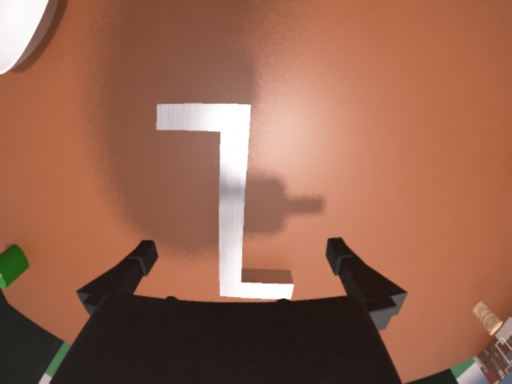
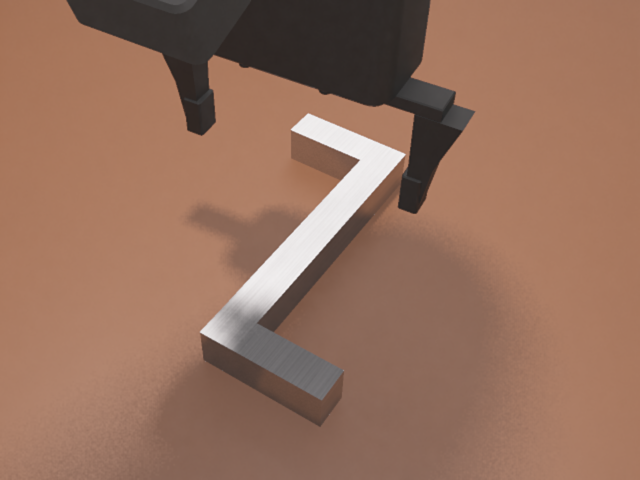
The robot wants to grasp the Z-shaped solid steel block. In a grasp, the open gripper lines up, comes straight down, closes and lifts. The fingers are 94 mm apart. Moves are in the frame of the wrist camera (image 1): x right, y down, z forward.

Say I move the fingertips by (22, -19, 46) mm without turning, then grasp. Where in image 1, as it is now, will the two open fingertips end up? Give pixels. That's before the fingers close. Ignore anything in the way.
(208, 210) and (336, 206)

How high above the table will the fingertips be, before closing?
9 mm

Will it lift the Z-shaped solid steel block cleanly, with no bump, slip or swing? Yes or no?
Yes
